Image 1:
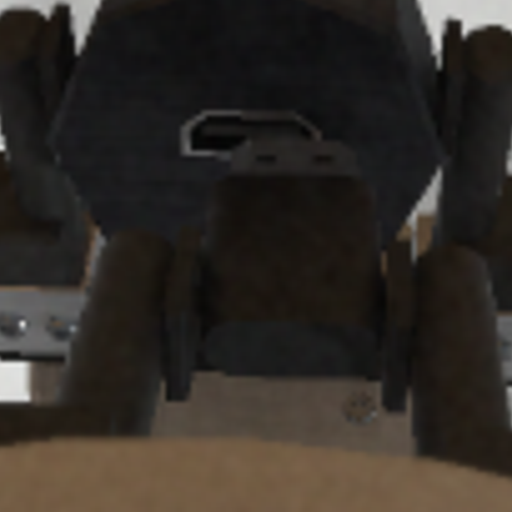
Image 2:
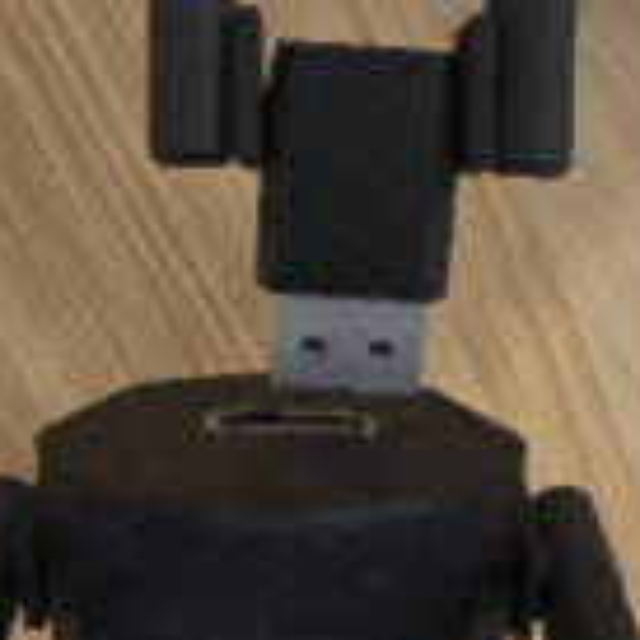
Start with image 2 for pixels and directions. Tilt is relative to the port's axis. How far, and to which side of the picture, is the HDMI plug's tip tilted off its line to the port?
2° to the left

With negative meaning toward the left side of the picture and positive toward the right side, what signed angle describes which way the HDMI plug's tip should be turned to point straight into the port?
+2°

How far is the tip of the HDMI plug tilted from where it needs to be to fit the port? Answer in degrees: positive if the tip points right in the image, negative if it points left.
-2°

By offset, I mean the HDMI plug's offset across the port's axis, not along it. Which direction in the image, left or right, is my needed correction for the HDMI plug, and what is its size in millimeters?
Left, 5 mm

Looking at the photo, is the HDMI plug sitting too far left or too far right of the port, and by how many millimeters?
Too far right, 5 mm
